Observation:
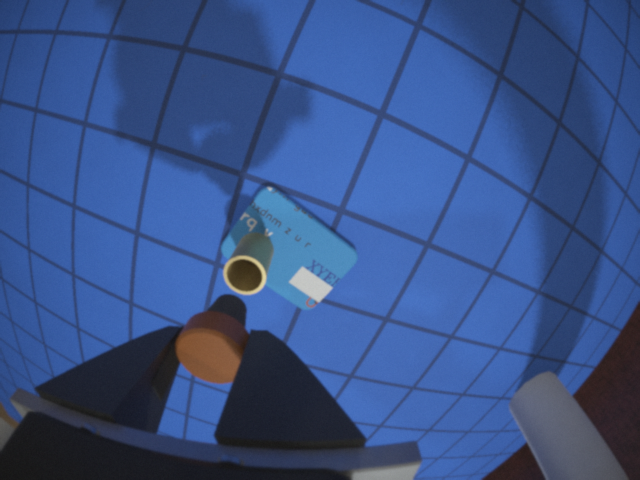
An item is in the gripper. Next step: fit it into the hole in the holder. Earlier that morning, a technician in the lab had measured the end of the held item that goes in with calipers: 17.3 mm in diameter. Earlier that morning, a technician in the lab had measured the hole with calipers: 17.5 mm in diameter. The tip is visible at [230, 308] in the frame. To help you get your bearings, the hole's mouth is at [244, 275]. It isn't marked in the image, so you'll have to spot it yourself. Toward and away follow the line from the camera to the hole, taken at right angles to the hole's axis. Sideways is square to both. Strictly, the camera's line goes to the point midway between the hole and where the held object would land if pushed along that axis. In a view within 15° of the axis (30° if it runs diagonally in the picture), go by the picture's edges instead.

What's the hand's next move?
It's lined up and straight, so push it straight in.
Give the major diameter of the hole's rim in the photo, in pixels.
37 px
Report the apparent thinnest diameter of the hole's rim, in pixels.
31 px
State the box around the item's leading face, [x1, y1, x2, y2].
[214, 293, 246, 321]
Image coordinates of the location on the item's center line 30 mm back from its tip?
[209, 360]
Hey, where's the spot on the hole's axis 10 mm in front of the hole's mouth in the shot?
[239, 286]
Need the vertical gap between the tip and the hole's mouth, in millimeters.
27.8 mm
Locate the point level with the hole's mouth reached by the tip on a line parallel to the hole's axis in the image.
[244, 275]
